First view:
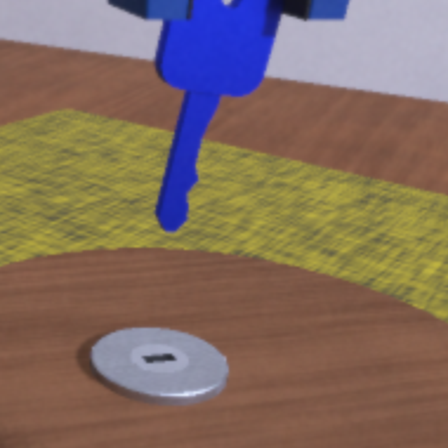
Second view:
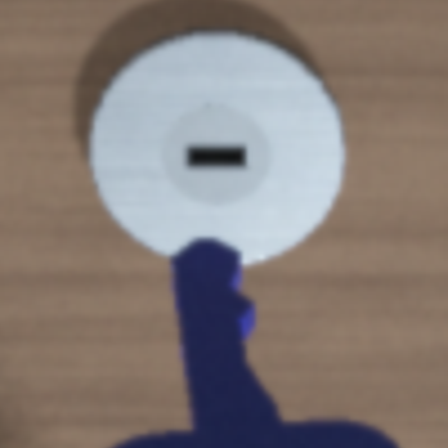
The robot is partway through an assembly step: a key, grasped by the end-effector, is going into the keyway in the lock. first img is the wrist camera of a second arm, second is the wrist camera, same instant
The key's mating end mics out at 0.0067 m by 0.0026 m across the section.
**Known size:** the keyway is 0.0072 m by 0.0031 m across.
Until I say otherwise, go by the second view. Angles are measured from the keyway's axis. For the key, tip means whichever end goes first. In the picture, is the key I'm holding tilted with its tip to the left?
Yes
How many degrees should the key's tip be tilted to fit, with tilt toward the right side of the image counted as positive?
8°
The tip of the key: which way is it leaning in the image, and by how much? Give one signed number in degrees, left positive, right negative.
8°
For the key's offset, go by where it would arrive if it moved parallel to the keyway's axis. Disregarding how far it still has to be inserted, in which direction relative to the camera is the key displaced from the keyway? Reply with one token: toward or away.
toward
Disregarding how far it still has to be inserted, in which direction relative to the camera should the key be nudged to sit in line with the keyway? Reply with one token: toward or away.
away
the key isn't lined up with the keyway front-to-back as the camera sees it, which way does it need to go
back, away from the camera
